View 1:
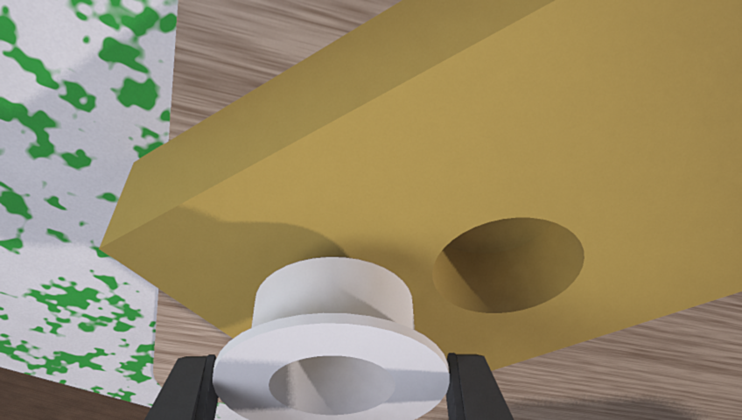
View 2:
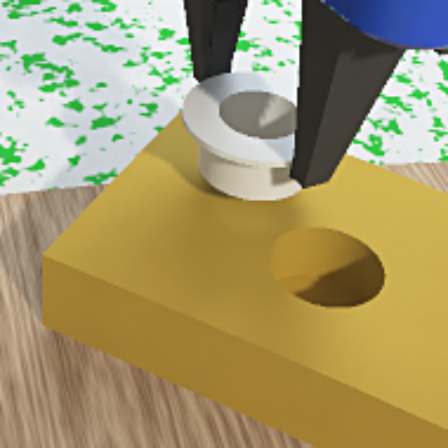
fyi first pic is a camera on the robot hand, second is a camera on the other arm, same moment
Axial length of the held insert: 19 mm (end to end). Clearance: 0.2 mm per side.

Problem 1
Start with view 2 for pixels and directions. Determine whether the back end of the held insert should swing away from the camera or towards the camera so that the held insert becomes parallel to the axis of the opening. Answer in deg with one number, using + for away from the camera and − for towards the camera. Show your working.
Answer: If it were straight, the held insert would be seen about 54° from end-on
It's seen about 53° from end-on
Its back end leans 54 - 53 = 1° towards the camera, so its leading end points away from the camera
Final answer: 1
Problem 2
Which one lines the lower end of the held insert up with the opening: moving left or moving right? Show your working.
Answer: Leading end at [253, 165], opening at [326, 266]
Gap along the axis ≈ 8.6 mm
Pushed straight in, it lands at [249, 187]
Its miss has a component of 91.4 px left
Scale that way ≈ 3.45 px/mm
Offset = 91.4 / 3.45 = 26.5 mm
Final answer: Right
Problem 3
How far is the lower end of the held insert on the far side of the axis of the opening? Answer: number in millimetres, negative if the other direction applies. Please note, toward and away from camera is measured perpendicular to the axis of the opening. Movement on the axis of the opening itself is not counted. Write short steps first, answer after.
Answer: View 2: leading end at [253, 165], opening at [326, 266]
View 1: leading end at [334, 306], opening at [507, 269]
Let g be the gap along the axis, d the offset away from view 2's camera, and s the offset to the right in view 2
s ≈ -26.5 mm
In view 2 it looks 23.7 mm out along the axis: 0.76 g + 0.65 d + 0.04 s = 23.7
In view 1 it looks 0.3 mm out along the axis: 0.79 g - 0.53 d - 0.31 s = 0.3
Solving: g = 8.7 mm, d = 27.9 mm
Final answer: 27.9
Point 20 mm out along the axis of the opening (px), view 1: [525, 347]
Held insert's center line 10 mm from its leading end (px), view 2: [257, 138]
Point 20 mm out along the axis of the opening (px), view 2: [340, 211]
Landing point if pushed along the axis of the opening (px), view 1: [335, 274]
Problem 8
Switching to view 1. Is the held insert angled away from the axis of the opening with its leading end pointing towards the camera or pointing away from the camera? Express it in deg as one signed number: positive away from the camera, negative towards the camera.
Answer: -1
